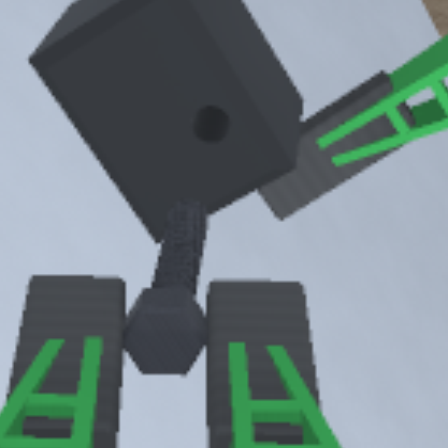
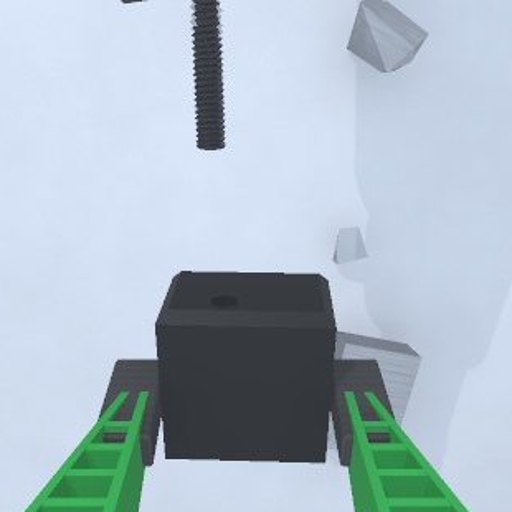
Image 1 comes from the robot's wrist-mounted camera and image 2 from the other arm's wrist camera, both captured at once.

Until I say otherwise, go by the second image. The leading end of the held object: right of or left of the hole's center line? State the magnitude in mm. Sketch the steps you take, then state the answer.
Tip at [211, 147], hole at [224, 301]
Gap along the axis ≈ 27.0 mm
Pushed straight in, it lands at [214, 298]
Its miss has a component of 9.6 px left
Scale that way ≈ 5.34 px/mm
Offset = 9.6 / 5.34 = 1.8 mm
So: Left, 1.8 mm

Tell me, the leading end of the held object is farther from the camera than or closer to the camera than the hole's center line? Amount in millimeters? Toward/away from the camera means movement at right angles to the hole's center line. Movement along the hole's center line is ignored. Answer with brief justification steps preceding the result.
The second image: tip at [211, 147], hole at [224, 301]
The first image: tip at [188, 217], hole at [211, 124]
Let g be the gap along the axis, d the offset away from the second image's camera, and s the offset to the right in the second image
s ≈ -1.8 mm
In the second image it looks 25.4 mm out along the axis: 0.92 g + 0.39 d = 25.4
In the first image it looks 11.4 mm out along the axis: 0.35 g + 0.75 d - 0.56 s = 11.4
Solving: g = 27.1 mm, d = 1.2 mm
So: Farther, 1.2 mm

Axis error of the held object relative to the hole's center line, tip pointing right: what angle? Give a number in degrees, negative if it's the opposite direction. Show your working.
Tip at [211, 147]
10 mm back along its center line: [208, 80]
If it were straight, that would be at [209, 80]
The difference has a component of 0.8 px left
At about 6.32 px/mm, that's 0.8 / 6.32 = 0.1 mm
Its tail end leans asin(0.1 / 10) = 1° that way, so its tip points right
So: 1

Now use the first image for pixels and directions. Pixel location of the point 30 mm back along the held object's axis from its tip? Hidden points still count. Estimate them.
[164, 334]

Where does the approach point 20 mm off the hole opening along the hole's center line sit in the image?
[195, 178]

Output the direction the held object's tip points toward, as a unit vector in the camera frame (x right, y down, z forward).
[0.09, -0.50, 0.86]

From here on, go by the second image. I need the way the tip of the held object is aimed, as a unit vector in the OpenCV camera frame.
[0.01, 0.84, 0.55]

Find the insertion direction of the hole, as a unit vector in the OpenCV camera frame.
[0.00, 0.85, 0.52]

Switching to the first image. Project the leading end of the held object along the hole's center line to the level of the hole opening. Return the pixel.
[211, 140]
